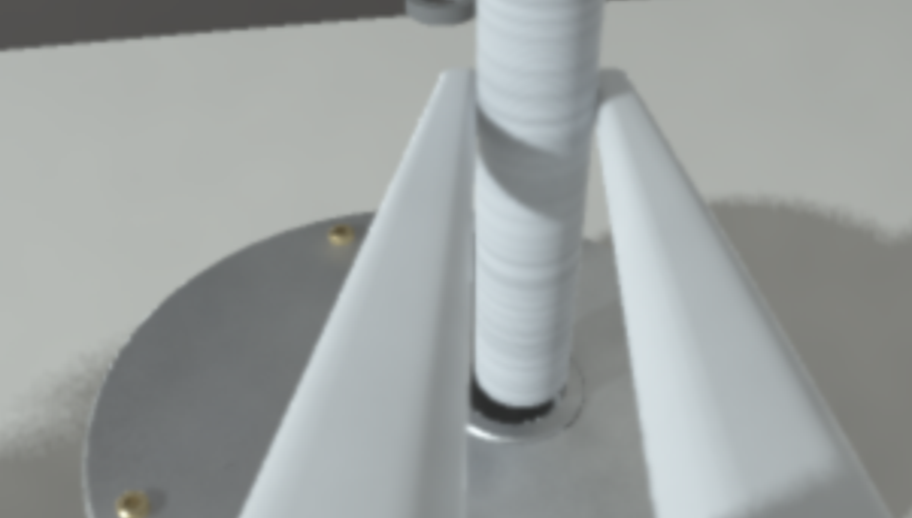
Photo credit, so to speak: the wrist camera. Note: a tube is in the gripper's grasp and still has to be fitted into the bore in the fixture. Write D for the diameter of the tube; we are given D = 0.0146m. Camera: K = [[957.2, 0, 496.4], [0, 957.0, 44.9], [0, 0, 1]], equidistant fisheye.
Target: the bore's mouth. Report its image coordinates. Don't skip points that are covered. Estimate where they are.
(513, 385)
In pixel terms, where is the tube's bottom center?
(522, 369)
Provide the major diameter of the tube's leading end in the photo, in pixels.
92
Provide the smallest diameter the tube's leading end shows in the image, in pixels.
71
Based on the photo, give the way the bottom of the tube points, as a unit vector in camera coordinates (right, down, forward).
[-0.02, 0.84, 0.55]
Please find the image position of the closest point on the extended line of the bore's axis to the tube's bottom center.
(514, 367)
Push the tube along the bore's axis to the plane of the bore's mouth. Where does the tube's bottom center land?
(521, 387)
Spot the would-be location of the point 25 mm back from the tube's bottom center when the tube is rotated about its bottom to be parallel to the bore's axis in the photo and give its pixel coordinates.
(527, 251)
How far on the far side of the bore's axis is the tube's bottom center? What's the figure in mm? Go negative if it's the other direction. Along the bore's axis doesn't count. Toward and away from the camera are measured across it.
-0.5
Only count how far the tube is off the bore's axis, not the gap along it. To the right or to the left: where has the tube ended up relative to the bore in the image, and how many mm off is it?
To the right, 1.2 mm
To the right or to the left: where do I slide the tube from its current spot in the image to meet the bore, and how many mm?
To the left, 1.2 mm
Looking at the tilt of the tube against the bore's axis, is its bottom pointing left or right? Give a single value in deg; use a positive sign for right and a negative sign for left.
-0.4
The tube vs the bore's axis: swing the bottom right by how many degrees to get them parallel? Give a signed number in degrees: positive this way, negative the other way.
+0.4
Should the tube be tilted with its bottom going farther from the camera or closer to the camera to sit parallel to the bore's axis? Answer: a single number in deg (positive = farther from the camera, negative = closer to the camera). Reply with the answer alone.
-5.1
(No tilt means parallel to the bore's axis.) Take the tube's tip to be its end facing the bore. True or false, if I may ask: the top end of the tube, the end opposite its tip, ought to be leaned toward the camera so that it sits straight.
False
